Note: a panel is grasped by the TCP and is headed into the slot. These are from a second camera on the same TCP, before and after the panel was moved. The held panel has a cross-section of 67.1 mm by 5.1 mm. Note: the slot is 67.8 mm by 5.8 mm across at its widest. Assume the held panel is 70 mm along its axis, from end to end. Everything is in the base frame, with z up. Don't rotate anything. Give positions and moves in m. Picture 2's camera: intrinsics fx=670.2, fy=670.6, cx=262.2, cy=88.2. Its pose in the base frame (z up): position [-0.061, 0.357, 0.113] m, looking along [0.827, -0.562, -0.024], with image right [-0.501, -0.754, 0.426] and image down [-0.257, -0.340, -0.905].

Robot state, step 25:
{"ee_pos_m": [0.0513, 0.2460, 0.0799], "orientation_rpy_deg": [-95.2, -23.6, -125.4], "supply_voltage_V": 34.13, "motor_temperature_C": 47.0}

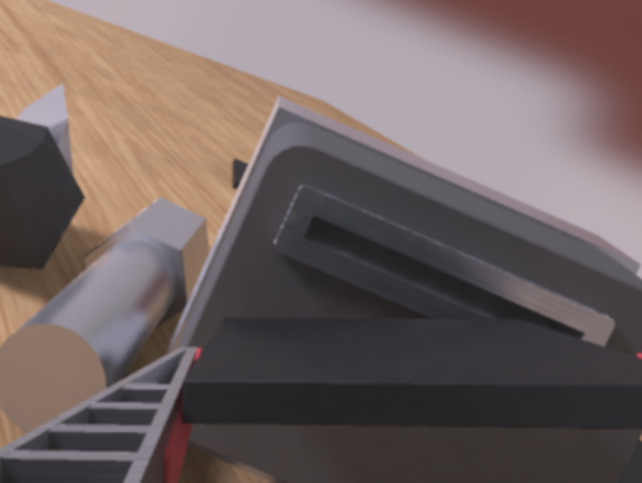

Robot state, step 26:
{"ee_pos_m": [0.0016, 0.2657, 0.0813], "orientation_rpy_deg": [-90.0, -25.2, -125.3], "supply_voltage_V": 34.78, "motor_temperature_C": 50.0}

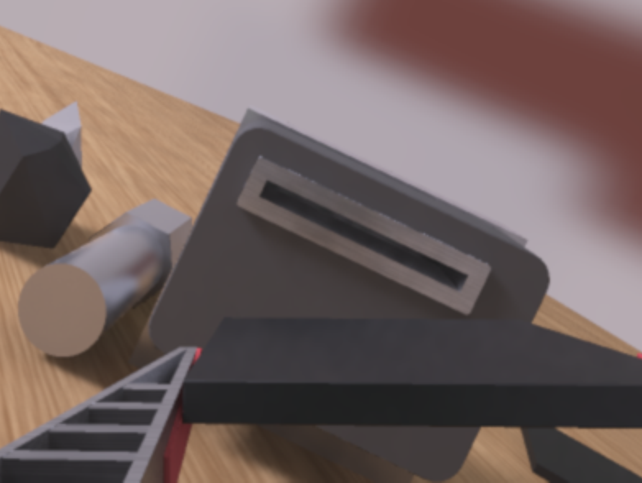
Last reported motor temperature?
50.0 C

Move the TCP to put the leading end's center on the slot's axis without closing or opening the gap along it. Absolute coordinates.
[0.0014, 0.2655, 0.0913]
